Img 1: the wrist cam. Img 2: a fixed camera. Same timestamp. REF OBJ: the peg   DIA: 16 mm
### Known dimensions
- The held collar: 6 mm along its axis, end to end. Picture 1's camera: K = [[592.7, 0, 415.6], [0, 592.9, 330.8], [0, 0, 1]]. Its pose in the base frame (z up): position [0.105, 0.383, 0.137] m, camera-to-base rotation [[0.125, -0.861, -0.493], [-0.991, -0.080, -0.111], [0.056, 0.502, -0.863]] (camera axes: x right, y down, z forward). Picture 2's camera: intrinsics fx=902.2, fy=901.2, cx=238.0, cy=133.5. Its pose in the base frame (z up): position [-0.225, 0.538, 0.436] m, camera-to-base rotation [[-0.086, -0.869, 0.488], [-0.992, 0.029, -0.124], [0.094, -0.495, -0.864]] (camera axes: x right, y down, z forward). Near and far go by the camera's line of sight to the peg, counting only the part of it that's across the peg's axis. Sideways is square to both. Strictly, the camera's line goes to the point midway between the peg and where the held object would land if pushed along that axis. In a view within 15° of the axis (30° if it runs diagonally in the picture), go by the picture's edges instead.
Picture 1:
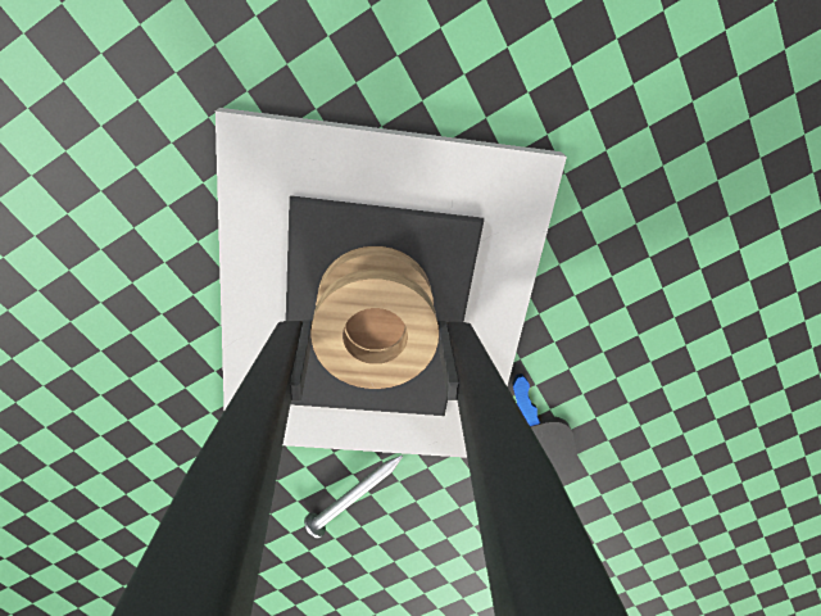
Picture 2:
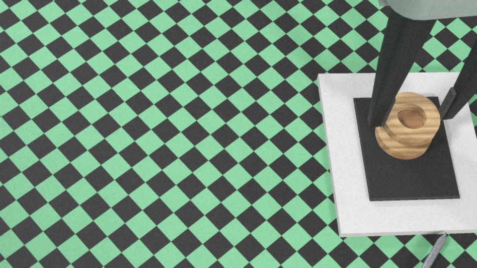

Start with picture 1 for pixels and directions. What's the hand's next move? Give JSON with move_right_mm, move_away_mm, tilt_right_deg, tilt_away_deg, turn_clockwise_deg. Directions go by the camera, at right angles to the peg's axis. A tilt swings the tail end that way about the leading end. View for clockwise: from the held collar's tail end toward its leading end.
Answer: {"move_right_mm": -0.1, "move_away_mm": 0.1, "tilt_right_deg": 0, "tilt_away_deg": 0, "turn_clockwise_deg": 0}
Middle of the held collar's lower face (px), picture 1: [375, 324]
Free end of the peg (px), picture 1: [375, 324]
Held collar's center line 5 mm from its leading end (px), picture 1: [375, 333]
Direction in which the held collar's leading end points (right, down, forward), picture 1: [-0.05, -0.50, 0.86]
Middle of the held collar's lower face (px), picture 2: [409, 121]
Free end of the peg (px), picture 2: [409, 122]
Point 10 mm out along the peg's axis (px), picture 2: [413, 113]
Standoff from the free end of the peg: 0.2 mm
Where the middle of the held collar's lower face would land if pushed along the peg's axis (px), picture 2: [409, 122]
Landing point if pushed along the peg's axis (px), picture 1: [375, 324]
